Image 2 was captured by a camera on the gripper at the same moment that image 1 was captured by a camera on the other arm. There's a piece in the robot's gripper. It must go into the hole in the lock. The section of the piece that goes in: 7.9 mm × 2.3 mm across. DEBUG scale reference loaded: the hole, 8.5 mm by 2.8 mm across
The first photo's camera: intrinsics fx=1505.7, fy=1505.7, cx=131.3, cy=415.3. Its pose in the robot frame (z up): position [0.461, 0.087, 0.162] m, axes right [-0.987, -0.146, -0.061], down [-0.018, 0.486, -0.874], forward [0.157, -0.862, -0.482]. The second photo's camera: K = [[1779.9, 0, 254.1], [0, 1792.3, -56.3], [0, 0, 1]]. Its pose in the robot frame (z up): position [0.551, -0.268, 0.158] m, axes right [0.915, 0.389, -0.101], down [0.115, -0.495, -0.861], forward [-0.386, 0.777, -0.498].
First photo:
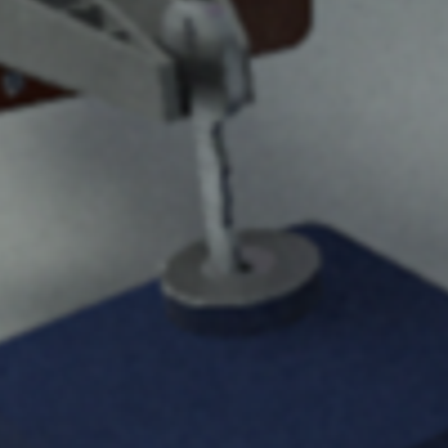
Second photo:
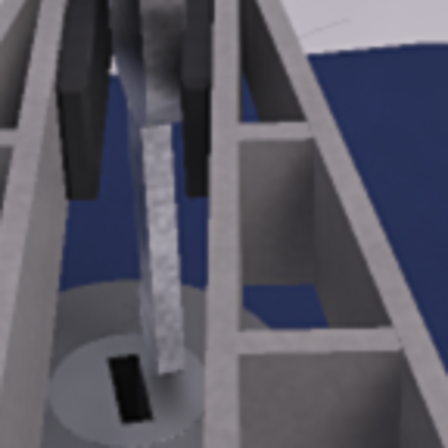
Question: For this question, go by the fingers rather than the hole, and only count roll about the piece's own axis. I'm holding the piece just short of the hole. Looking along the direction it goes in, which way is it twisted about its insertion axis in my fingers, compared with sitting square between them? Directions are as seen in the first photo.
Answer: Counterclockwise

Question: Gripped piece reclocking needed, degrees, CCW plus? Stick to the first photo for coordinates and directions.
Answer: -14.9°

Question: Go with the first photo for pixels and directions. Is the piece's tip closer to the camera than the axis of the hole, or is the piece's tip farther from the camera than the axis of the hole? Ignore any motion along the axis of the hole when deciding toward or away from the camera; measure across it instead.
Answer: Closer

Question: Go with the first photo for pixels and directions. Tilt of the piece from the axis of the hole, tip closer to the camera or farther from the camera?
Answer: Closer

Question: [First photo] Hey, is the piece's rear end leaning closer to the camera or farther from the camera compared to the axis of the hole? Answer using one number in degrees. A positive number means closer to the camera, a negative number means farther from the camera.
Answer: -3.7
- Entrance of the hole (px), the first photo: [238, 264]
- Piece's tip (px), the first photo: [228, 270]
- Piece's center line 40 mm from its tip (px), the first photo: [202, 58]
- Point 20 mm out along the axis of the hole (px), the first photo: [223, 165]
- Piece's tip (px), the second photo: [163, 364]
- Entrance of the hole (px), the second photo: [129, 388]
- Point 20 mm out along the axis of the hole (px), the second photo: [126, 199]
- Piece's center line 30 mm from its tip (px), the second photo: [144, 84]
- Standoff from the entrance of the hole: 0.5 mm
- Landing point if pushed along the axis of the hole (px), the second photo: [163, 369]
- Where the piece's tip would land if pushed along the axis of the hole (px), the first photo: [228, 273]
